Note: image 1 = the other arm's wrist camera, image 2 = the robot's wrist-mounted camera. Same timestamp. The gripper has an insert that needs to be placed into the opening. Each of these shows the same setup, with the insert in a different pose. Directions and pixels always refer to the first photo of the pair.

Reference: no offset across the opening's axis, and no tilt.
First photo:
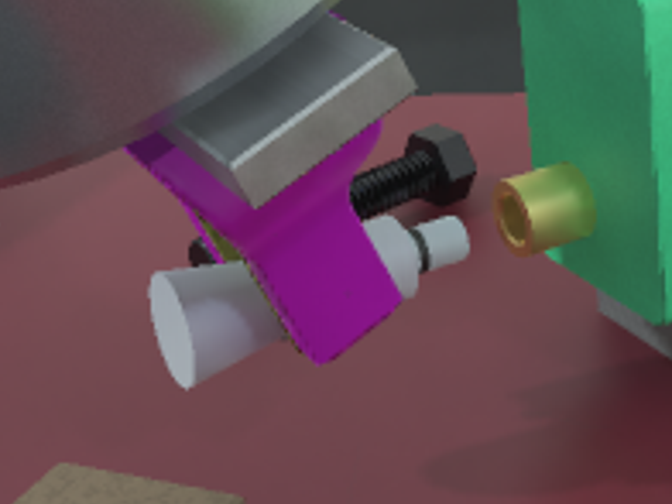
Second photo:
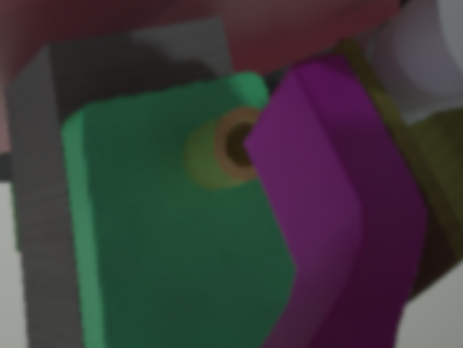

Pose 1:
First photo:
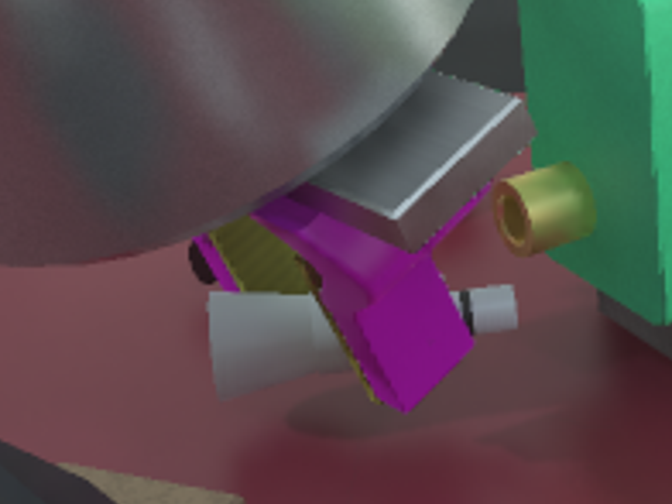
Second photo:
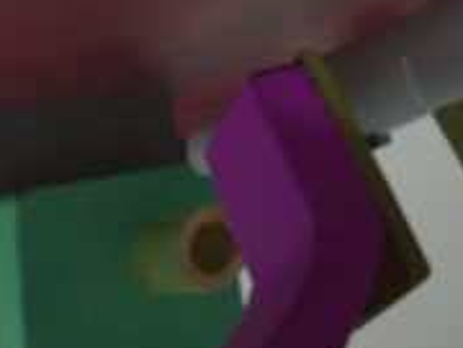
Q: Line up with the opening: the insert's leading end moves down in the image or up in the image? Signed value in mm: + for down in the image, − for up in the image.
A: -11.4
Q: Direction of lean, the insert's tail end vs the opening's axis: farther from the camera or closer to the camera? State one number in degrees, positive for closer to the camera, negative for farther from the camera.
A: -21.9

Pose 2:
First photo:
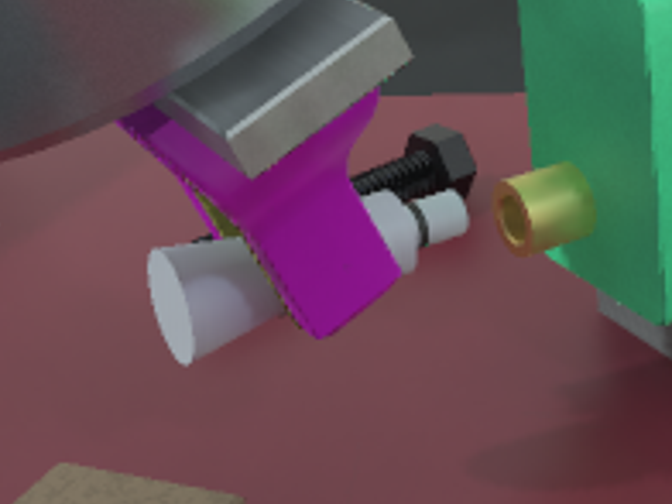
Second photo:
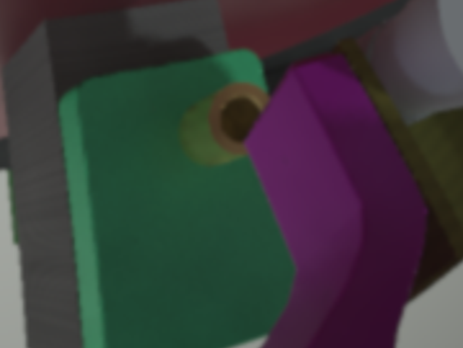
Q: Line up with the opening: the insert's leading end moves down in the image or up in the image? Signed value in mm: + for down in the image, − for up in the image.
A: 3.3

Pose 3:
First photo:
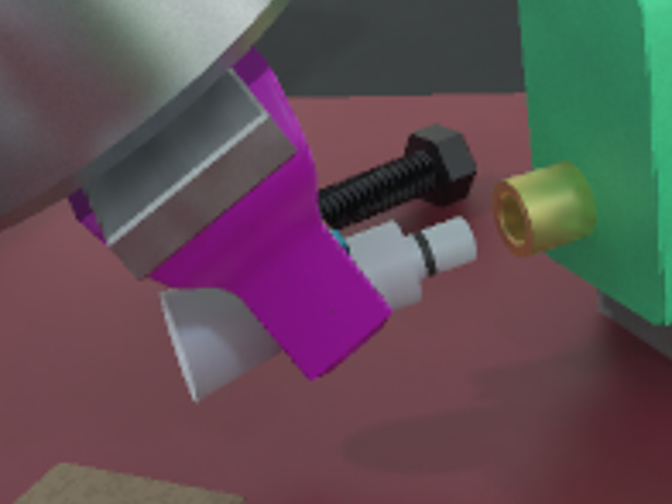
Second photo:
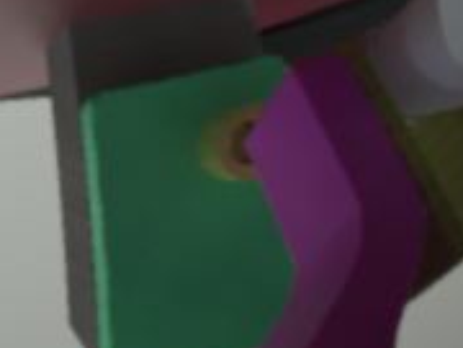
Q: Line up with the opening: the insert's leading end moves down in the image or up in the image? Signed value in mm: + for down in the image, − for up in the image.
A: -0.5
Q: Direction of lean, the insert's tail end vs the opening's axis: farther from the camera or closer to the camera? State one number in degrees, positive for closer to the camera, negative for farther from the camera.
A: -11.6

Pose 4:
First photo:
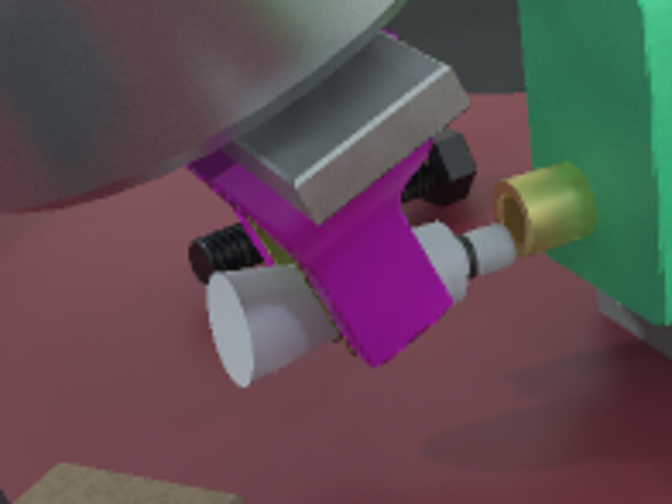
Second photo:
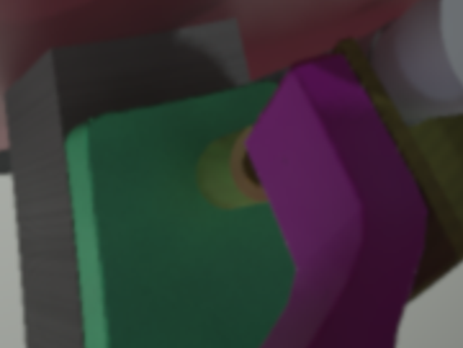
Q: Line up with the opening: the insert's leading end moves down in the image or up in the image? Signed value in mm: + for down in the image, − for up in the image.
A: -3.0
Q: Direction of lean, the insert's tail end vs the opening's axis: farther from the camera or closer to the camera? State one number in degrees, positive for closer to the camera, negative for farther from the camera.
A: 0.8

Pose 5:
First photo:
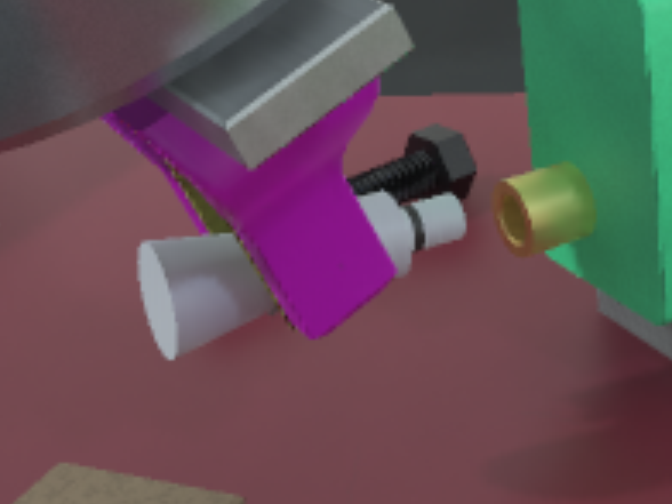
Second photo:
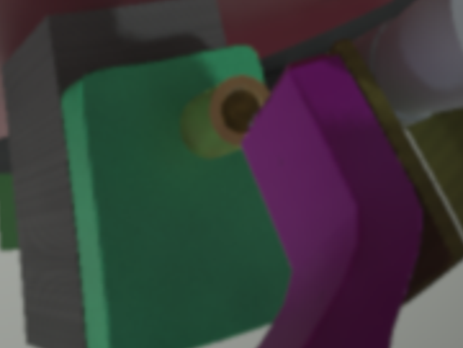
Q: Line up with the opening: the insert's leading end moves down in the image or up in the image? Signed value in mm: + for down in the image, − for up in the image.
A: 2.9
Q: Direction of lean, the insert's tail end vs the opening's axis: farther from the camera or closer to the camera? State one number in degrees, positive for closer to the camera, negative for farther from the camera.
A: -2.2
